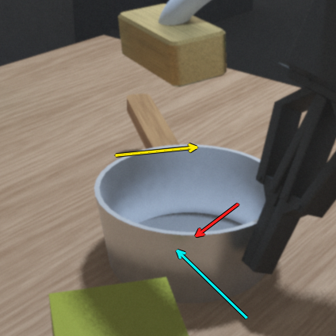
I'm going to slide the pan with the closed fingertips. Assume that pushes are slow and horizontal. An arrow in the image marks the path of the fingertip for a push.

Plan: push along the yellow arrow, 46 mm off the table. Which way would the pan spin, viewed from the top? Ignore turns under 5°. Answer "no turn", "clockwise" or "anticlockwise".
clockwise
